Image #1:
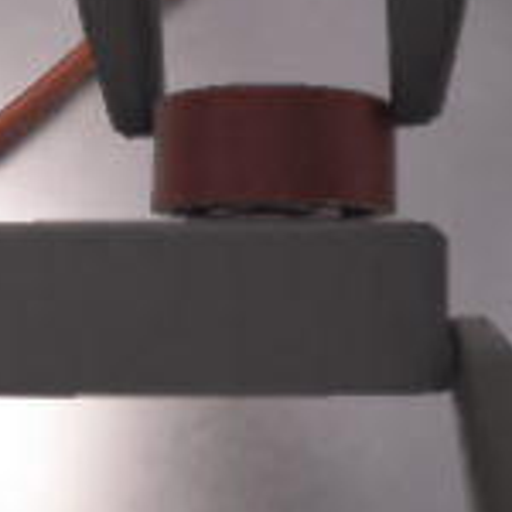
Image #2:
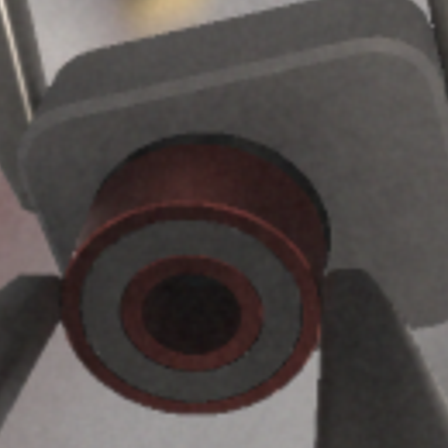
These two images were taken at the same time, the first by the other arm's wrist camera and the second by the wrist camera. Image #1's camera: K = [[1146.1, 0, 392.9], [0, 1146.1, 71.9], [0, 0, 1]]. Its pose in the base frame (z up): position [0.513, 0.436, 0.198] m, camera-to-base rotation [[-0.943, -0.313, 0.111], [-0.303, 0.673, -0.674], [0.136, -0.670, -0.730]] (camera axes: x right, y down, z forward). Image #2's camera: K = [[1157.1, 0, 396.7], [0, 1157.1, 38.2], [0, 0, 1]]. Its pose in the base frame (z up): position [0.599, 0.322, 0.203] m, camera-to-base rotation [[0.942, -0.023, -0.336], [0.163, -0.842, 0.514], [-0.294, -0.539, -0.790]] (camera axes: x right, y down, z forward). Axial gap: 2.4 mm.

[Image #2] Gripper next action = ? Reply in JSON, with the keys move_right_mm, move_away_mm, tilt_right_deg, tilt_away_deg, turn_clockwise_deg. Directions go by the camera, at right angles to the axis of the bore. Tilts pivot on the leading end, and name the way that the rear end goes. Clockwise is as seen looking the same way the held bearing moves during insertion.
{"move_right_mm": 0.3, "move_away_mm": 0.1, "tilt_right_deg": 0, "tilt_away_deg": 0, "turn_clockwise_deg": 0}
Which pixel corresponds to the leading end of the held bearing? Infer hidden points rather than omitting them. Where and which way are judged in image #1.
(275, 213)
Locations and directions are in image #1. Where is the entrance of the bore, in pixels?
(273, 235)
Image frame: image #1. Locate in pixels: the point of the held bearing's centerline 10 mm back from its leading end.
(276, 123)
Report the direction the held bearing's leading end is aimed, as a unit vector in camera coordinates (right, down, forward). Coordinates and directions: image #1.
[0.00, 0.98, -0.21]
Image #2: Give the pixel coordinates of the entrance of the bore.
(209, 239)
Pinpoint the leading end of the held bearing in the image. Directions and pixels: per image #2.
(205, 249)
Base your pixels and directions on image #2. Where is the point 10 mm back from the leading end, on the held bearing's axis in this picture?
(193, 303)
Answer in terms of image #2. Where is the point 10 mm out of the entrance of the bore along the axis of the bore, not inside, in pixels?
(199, 291)
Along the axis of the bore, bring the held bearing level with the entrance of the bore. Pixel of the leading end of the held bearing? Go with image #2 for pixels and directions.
(207, 237)
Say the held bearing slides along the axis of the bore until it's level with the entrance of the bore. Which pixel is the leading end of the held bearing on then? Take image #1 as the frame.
(274, 234)
